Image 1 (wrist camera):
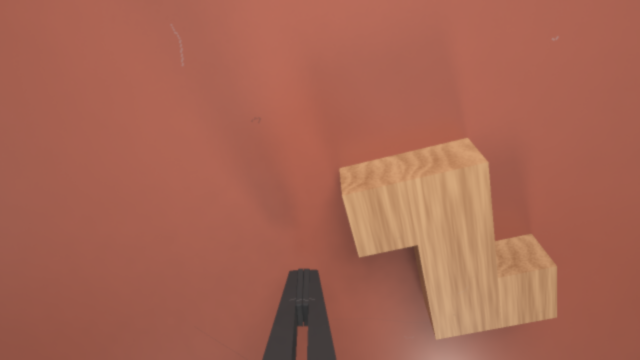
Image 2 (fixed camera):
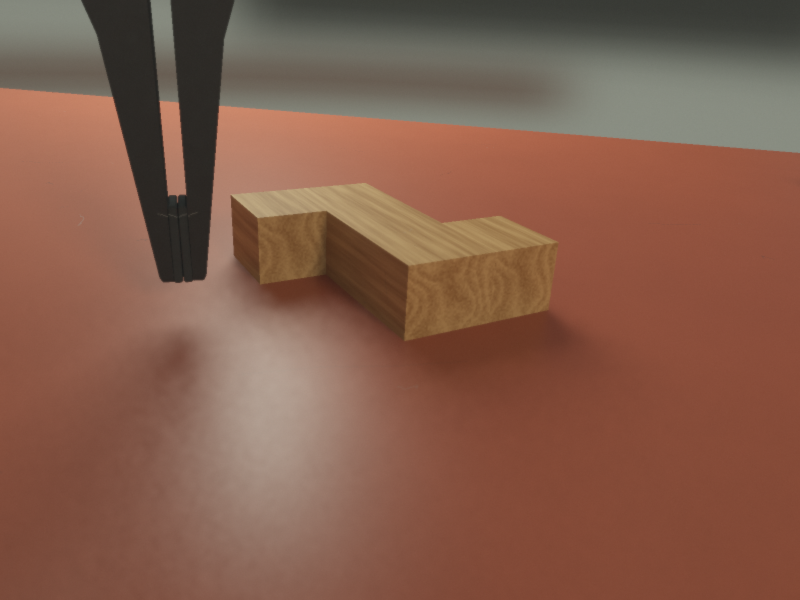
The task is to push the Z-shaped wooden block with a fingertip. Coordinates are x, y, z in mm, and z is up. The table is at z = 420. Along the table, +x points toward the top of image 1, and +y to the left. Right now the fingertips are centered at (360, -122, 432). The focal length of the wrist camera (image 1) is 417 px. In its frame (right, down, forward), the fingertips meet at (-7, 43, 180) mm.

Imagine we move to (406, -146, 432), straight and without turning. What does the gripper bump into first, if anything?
The Z-shaped wooden block
